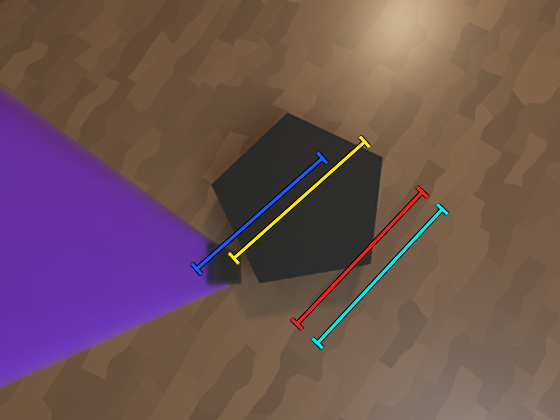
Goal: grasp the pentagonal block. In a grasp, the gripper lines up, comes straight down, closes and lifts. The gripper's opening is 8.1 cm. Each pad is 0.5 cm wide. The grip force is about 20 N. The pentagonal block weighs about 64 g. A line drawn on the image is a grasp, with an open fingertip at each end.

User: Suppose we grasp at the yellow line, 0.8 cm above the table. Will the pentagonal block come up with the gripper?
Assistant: Yes
